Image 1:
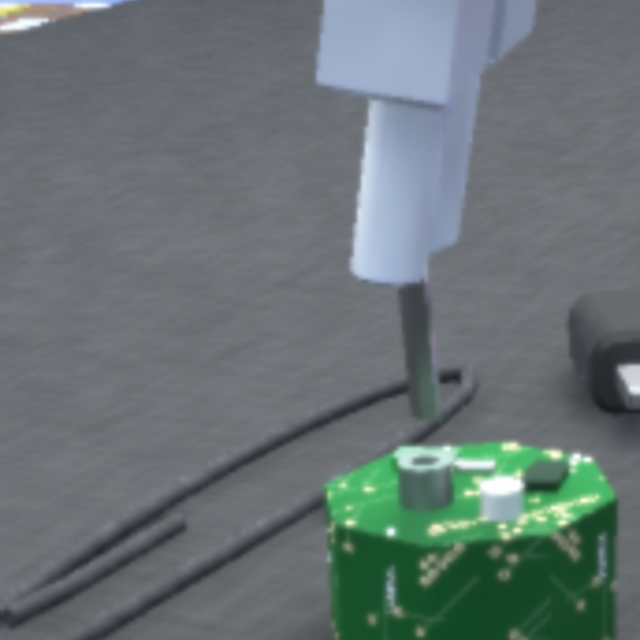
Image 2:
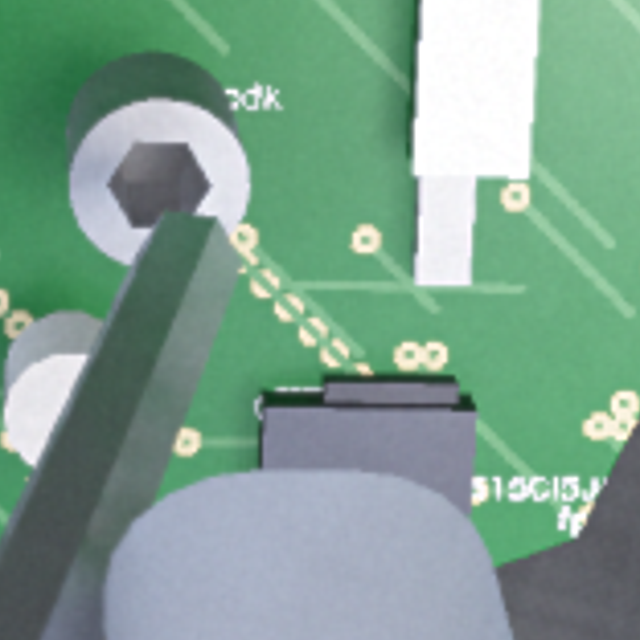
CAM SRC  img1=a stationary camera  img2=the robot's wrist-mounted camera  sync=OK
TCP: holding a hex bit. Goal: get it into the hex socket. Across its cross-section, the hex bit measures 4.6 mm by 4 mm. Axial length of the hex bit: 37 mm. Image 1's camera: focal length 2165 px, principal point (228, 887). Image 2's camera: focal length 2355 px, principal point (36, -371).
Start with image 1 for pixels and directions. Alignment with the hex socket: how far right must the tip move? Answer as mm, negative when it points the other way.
-0.5
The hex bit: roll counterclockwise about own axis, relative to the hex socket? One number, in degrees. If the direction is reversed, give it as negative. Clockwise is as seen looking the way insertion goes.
1
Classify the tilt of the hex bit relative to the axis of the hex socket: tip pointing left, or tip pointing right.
Right
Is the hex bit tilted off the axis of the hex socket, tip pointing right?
Yes
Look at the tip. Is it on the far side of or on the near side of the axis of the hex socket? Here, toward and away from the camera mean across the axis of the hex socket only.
Far side
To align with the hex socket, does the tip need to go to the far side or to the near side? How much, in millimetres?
Near side, 0.9 mm
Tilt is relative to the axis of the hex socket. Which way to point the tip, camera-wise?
Toward the camera.
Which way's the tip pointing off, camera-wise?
Away from the camera.
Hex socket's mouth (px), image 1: (424, 460)
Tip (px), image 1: (426, 414)
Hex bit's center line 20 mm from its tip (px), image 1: (414, 293)
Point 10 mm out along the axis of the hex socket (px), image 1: (422, 395)
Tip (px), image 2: (191, 254)
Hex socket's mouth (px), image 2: (159, 185)
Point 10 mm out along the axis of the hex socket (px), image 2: (173, 280)
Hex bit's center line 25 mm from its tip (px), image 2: (54, 575)
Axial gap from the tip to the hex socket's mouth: 6.9 mm
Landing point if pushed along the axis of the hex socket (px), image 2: (180, 190)
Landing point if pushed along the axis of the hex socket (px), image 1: (427, 458)
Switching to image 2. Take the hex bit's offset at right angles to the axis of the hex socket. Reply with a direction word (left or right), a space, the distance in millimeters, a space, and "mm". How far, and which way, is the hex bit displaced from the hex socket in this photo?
right 0.9 mm
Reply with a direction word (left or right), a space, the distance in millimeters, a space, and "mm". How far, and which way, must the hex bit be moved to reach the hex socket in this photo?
left 0.9 mm
